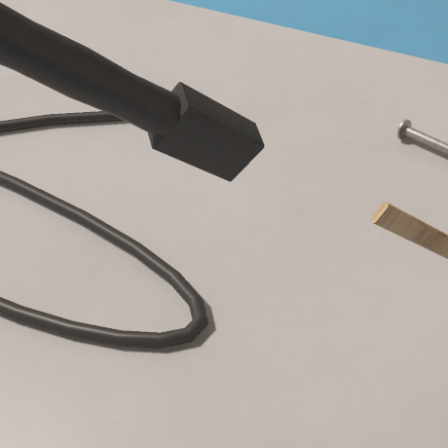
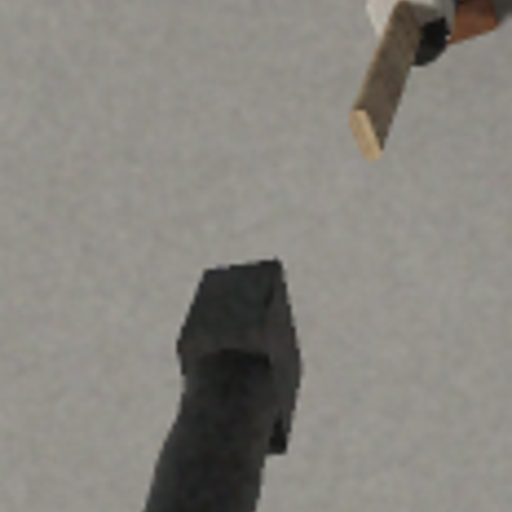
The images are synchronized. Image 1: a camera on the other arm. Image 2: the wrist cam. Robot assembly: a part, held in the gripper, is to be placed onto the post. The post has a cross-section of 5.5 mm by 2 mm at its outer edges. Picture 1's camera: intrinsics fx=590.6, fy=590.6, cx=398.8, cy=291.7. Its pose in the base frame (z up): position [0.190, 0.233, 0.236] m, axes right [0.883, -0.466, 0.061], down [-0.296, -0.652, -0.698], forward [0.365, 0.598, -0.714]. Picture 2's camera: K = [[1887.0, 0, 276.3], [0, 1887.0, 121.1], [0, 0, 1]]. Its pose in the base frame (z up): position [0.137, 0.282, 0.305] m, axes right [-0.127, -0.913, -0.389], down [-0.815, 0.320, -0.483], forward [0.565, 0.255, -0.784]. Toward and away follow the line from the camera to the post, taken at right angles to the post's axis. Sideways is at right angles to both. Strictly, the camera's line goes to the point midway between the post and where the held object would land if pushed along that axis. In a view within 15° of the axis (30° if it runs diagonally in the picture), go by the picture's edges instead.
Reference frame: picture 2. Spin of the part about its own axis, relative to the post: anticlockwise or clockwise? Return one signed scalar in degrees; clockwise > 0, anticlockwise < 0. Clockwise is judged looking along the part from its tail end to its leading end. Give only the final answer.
11
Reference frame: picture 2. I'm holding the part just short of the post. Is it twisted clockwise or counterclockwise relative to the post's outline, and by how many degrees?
Clockwise, 11 degrees.
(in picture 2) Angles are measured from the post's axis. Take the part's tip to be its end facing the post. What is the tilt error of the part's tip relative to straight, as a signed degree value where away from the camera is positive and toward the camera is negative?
+5°
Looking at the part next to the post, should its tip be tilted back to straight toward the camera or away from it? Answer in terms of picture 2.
Its tip should be tilted back toward the camera.
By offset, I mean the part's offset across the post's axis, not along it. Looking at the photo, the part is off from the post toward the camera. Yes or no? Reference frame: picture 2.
No
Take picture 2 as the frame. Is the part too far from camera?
Yes
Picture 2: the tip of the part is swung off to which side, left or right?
left
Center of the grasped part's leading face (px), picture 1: [243, 153]
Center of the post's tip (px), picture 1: [379, 212]
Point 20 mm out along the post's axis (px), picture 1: [309, 177]
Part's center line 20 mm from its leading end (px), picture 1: [145, 105]
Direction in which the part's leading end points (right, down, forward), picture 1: [0.57, 0.19, 0.80]
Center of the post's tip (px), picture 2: [364, 135]
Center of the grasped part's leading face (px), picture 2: [253, 320]
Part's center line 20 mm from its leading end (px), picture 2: [225, 417]
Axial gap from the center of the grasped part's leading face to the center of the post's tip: 29.2 mm
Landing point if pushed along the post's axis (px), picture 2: [304, 200]
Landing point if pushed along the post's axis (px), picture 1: [351, 206]
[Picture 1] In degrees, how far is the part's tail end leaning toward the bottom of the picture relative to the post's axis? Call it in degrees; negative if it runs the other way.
0
